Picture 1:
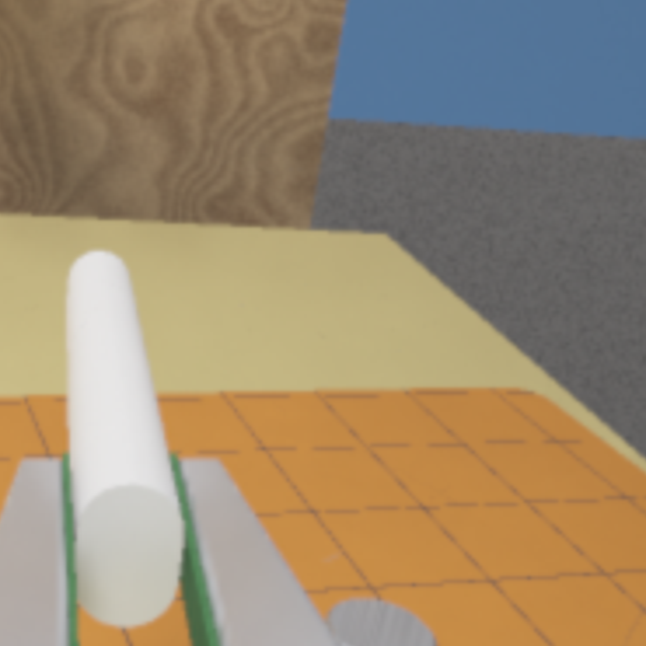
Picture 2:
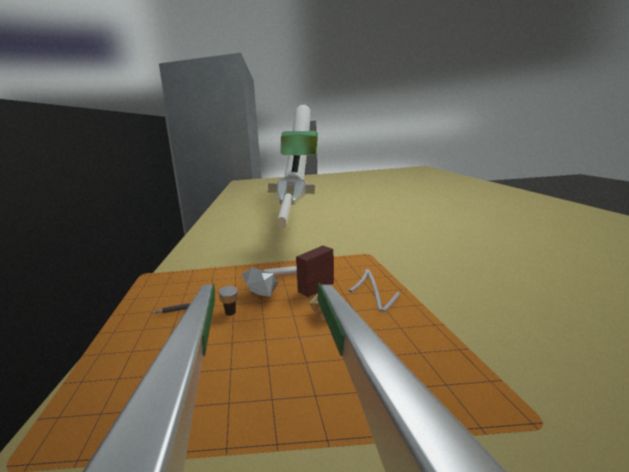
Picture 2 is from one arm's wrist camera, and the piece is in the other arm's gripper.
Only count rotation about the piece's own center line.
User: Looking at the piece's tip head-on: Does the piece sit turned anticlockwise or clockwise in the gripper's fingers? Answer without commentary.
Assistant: Anticlockwise
